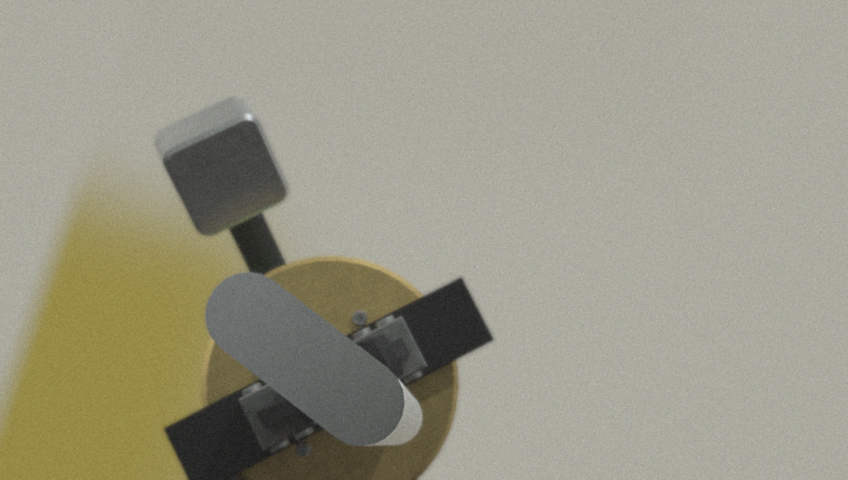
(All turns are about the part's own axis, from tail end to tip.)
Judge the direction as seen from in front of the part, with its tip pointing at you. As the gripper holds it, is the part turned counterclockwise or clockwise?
Counterclockwise
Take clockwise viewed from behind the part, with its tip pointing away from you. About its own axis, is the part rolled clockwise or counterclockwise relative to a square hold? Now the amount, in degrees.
Clockwise, 25.2°
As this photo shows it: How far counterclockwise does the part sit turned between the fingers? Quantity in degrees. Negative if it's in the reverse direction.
25.2
